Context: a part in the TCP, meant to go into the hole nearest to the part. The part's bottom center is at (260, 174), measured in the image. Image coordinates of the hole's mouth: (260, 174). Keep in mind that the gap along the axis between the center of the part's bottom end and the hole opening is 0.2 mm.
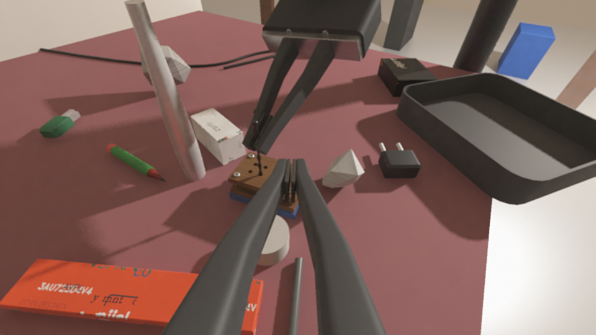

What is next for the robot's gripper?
It's lined up and straight, so slide it straight in.
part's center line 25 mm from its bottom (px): (258, 151)
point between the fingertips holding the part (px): (254, 149)
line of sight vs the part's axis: 45 degrees
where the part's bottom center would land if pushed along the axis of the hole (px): (260, 174)
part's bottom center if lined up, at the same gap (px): (260, 174)
